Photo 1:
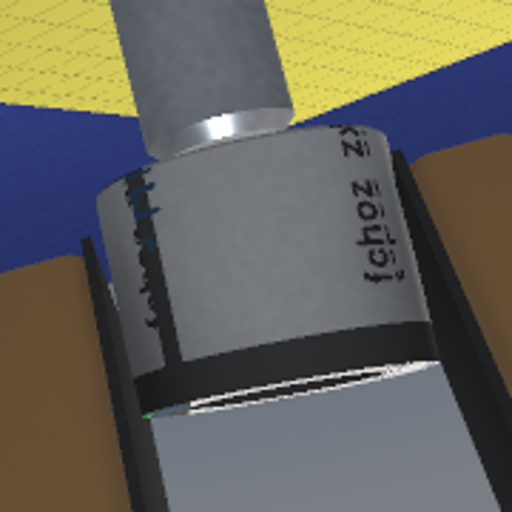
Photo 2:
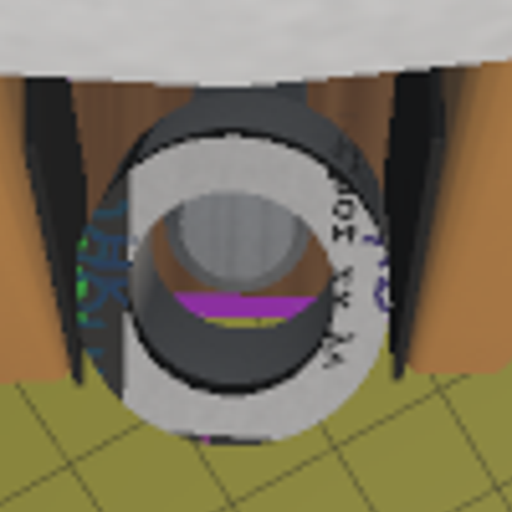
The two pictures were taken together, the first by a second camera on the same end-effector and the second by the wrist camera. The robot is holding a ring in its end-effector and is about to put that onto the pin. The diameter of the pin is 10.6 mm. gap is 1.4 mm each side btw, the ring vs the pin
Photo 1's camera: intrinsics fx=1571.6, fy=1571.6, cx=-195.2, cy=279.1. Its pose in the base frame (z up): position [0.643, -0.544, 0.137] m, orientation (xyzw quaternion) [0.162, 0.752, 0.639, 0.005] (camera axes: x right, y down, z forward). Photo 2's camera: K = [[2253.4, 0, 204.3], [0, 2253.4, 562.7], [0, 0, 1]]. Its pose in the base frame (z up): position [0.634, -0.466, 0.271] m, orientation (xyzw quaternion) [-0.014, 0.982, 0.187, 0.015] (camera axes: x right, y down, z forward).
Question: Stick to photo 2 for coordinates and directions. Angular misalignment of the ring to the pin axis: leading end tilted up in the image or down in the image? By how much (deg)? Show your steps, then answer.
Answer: Leading end at [244, 236]
10 mm back along its center line: [236, 271]
If it were straight, that would be at [241, 271]
The difference has a component of 0.3 px down in the image
At about 14.73 px/mm, that's 0.3 / 14.73 = 0.0 mm
Its tail end leans asin(0.0 / 10) = 0° that way
Final answer: 0°
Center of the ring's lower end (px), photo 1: [237, 168]
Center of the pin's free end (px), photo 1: [224, 149]
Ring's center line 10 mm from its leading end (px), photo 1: [267, 304]
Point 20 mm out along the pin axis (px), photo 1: [296, 423]
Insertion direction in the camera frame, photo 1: [-0.20, -0.96, 0.18]
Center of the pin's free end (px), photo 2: [237, 223]
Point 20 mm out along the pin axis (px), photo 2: [231, 296]
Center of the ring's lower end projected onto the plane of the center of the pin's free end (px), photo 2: [245, 231]
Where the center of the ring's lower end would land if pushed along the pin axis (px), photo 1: [231, 148]

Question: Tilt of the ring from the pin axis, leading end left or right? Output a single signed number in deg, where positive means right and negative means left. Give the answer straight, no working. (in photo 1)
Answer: 2

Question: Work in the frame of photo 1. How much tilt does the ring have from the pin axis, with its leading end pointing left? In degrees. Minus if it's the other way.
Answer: -2
